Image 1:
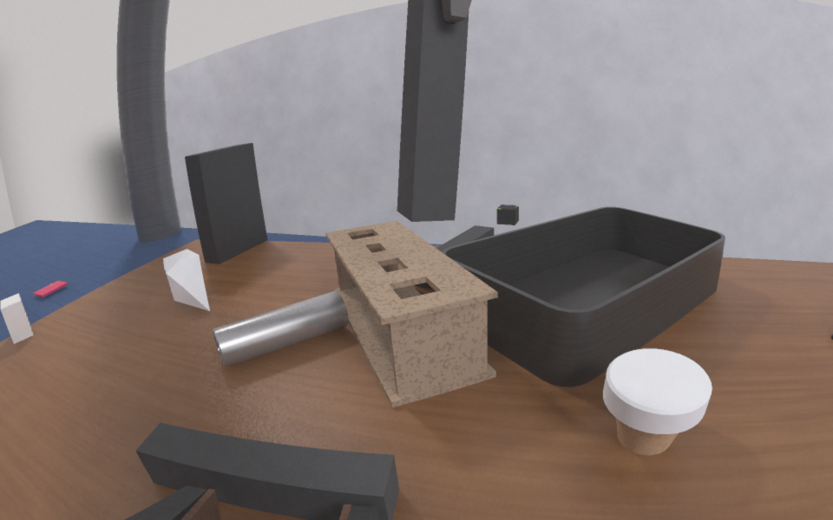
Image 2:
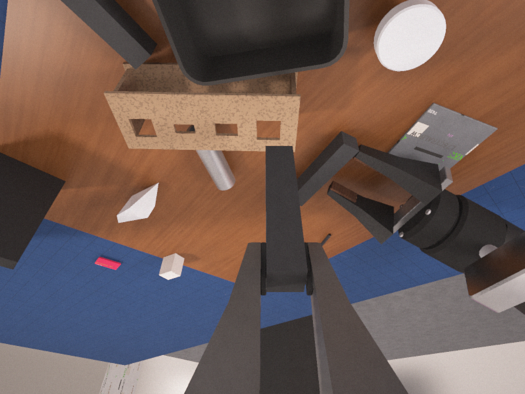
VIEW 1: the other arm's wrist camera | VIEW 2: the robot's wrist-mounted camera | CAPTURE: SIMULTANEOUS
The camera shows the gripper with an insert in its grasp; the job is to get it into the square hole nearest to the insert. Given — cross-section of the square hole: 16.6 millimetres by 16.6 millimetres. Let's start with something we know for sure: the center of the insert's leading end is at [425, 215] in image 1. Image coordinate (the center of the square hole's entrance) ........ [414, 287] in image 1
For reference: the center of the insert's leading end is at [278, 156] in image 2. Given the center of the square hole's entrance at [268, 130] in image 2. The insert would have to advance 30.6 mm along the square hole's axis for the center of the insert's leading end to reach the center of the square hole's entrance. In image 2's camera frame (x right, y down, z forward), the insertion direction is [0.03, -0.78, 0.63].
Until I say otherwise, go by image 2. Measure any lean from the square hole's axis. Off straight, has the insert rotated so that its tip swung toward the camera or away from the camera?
Away from the camera
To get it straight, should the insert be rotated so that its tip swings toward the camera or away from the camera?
Toward the camera
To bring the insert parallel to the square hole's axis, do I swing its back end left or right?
Left
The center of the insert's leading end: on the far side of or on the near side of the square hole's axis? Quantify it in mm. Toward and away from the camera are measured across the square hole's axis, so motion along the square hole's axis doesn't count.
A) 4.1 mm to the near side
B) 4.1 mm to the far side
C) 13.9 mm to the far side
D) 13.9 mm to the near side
A
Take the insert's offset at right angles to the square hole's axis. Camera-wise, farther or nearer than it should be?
Nearer
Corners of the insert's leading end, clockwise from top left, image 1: [396, 211], [436, 210], [454, 220], [411, 221]
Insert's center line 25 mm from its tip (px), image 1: [429, 147]
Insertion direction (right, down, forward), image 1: [0.07, 0.94, 0.34]
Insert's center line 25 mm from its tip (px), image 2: [280, 183]
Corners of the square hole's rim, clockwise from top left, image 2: [256, 120], [280, 120], [279, 140], [256, 139]
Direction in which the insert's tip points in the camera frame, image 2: [0.00, -0.69, 0.72]
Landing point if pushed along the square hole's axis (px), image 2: [278, 126]
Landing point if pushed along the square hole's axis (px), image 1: [430, 291]
